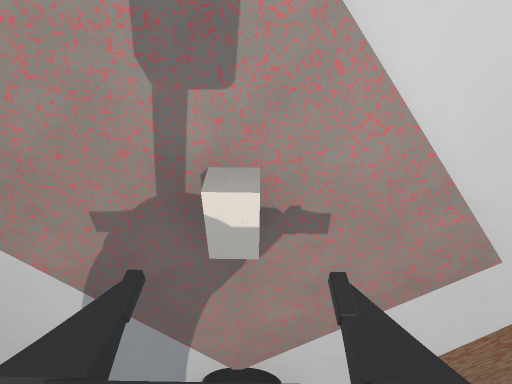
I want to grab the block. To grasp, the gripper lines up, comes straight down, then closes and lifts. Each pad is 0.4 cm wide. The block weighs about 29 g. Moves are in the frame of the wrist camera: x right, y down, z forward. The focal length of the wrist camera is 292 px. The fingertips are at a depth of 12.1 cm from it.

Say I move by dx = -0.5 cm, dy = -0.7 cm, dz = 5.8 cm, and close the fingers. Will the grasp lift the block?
Yes.

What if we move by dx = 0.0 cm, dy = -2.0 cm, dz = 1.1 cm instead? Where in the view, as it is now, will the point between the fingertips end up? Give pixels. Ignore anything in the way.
(237, 223)

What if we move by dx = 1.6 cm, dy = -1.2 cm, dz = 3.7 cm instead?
(270, 234)

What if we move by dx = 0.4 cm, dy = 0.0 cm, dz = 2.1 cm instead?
(247, 263)

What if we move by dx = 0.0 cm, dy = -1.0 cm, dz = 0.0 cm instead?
(236, 251)

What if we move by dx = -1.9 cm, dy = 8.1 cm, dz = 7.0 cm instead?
(214, 368)

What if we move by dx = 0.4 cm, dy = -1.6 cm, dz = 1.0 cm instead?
(246, 232)

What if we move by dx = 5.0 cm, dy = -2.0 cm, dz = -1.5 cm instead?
(371, 232)

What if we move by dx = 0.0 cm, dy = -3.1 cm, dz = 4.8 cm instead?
(241, 197)
